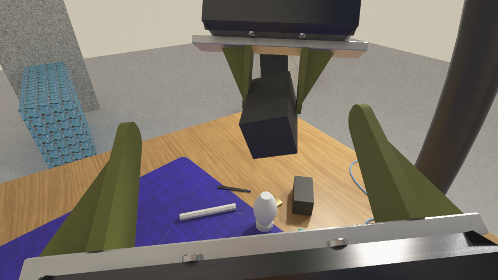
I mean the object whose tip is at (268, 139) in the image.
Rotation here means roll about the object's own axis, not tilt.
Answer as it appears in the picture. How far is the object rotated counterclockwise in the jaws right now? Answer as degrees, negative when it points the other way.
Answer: 17

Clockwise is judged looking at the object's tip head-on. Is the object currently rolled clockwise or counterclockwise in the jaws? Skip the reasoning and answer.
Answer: Counterclockwise

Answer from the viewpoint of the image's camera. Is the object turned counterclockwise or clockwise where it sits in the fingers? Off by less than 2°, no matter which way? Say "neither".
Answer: Counterclockwise

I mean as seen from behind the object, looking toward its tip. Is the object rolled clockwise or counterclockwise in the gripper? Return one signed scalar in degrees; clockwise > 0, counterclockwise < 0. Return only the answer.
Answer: 17
